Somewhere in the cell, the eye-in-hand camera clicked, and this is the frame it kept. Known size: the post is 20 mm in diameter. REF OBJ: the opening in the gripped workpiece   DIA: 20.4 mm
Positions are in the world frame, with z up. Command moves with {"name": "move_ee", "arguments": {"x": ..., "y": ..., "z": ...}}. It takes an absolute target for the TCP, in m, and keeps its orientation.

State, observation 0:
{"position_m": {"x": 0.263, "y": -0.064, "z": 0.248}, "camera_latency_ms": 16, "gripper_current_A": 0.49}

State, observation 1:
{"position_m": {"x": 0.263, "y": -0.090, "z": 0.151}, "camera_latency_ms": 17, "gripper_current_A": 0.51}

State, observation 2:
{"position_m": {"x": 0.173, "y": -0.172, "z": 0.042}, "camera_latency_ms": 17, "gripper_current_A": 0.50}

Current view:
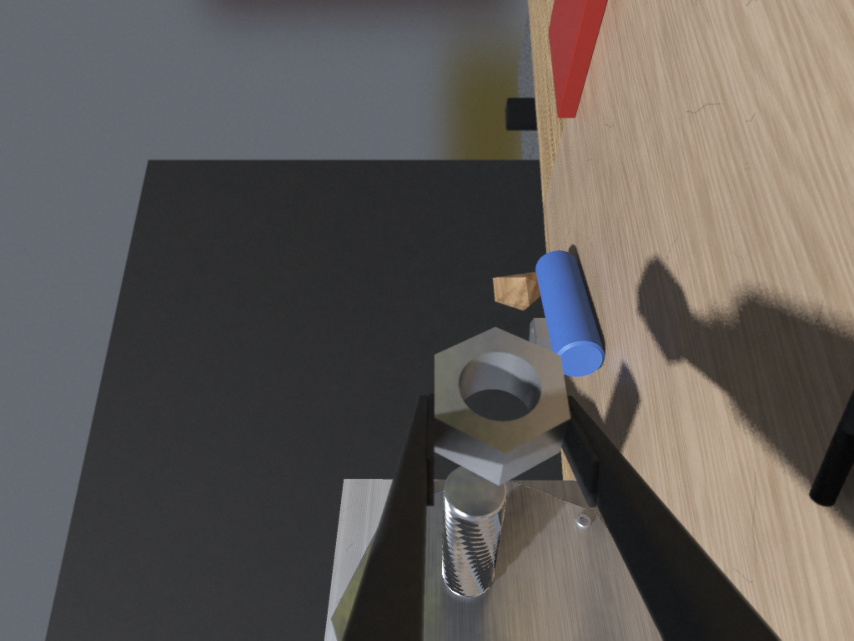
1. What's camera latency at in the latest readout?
17 ms
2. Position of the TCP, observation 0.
{"x": 0.263, "y": -0.064, "z": 0.248}
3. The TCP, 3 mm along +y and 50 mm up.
{"name": "move_ee", "arguments": {"x": 0.173, "y": -0.169, "z": 0.092}}
